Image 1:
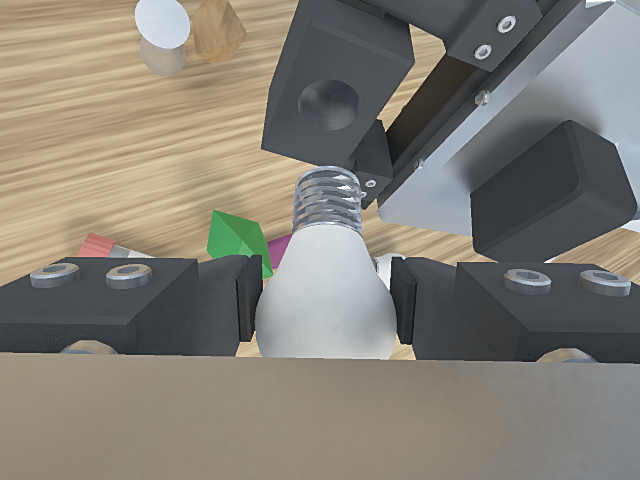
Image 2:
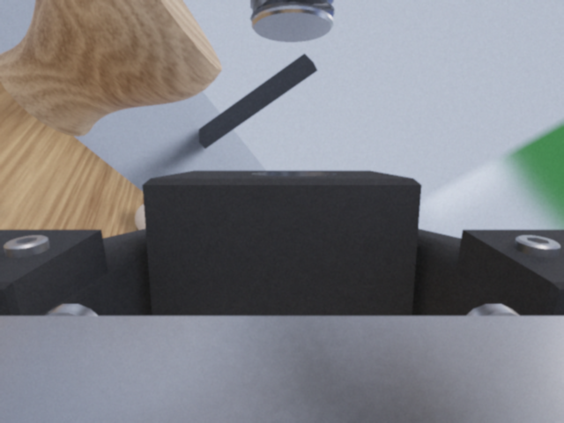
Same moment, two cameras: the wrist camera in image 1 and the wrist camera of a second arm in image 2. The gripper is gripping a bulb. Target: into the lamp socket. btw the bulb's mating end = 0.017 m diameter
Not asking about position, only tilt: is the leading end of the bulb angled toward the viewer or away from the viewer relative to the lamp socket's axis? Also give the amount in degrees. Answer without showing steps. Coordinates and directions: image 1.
0°
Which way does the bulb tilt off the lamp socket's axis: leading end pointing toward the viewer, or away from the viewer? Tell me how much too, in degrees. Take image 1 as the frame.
0°
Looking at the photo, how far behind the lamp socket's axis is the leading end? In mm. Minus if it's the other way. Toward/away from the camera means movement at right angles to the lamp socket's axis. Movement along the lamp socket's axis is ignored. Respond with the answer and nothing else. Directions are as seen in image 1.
0.6
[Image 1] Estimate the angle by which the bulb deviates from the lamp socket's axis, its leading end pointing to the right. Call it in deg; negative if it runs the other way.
0
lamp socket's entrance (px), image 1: (329, 106)
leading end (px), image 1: (327, 185)
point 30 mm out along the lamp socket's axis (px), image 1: (327, 188)
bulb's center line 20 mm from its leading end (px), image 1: (326, 255)
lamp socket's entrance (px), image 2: (293, 173)
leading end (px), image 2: (292, 29)
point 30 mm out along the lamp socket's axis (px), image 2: (294, 22)
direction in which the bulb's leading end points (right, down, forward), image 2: [0.00, 0.98, 0.18]
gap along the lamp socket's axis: 28.8 mm
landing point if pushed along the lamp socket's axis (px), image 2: (291, 173)
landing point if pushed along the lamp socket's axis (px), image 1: (329, 108)
